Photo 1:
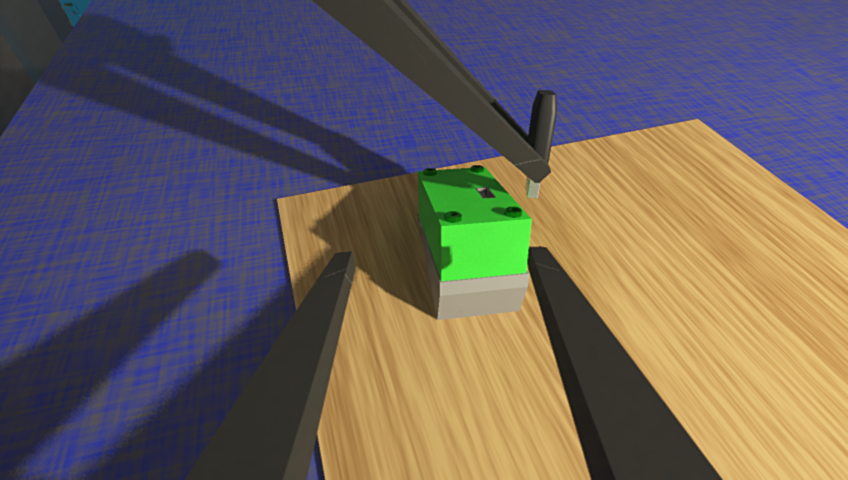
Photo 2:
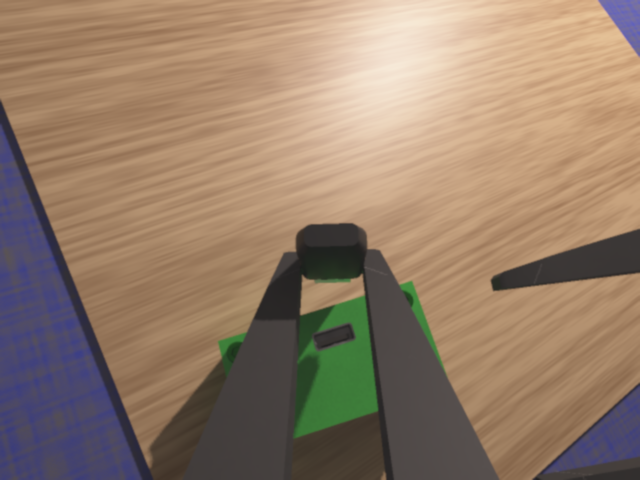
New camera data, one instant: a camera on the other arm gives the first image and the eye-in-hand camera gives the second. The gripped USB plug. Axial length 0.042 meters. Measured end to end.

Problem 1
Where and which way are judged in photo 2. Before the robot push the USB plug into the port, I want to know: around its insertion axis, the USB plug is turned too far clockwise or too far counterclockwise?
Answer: Too far clockwise

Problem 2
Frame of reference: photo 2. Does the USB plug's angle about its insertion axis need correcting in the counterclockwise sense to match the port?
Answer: Yes.

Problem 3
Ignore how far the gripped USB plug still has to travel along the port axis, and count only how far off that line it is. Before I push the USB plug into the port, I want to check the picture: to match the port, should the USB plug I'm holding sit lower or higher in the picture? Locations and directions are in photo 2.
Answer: lower

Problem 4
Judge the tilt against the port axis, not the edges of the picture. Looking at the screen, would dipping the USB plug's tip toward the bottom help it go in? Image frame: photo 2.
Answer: No
